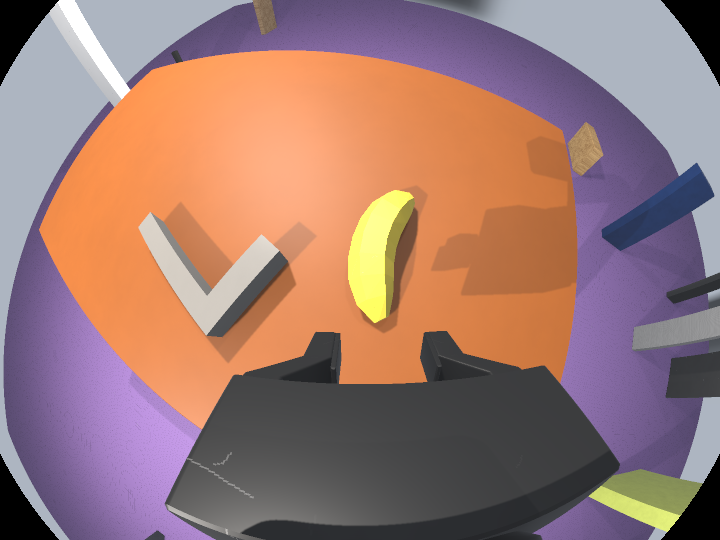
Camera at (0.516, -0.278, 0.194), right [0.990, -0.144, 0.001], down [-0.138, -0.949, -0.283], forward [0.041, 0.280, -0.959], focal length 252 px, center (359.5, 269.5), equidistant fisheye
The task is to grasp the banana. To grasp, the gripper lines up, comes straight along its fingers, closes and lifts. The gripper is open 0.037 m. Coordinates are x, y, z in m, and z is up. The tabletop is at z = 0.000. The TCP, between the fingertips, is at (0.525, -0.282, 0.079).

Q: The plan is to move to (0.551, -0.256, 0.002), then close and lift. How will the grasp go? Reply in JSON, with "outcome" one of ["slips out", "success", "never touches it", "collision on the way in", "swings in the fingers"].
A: {"outcome": "collision on the way in"}

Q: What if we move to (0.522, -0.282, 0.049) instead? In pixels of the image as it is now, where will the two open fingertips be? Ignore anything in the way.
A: (338, 346) and (403, 345)

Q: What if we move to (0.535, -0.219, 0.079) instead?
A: (344, 218) and (415, 219)

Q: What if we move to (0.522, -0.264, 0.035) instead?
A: (337, 318) and (396, 318)

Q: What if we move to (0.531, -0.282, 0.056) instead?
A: (355, 343) and (422, 342)
